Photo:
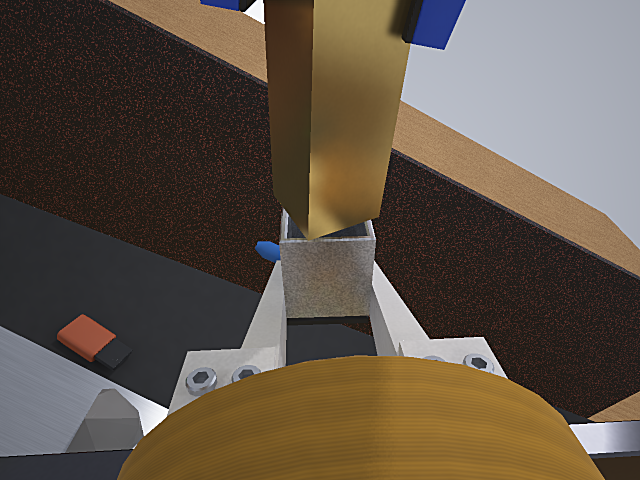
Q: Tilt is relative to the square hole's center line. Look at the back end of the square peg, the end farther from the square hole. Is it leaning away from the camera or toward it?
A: Toward it
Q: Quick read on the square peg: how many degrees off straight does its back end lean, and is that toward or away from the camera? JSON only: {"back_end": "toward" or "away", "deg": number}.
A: {"back_end": "toward", "deg": 6}
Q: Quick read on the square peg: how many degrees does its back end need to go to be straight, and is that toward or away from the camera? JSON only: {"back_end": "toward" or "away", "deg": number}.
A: {"back_end": "away", "deg": 6}
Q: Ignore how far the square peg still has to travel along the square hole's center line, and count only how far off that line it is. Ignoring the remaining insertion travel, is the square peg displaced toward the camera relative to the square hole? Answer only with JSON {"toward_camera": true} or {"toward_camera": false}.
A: {"toward_camera": true}
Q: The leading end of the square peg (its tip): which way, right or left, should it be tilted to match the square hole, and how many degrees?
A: Right, 3°
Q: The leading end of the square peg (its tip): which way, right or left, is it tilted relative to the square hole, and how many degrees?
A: Left, 3°
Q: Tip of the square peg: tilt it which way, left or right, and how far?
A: 3° to the right
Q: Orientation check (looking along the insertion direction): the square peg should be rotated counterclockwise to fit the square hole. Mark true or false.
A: False
